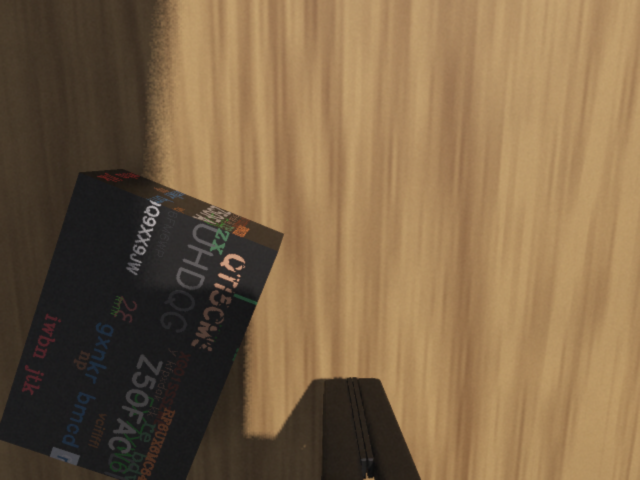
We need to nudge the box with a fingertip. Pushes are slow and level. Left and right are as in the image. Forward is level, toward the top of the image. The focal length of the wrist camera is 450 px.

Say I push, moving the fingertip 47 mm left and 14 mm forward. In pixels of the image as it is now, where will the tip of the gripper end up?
[174, 336]

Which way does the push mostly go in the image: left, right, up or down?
left

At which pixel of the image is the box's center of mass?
[149, 329]

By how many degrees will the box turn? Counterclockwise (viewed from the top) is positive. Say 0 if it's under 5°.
0
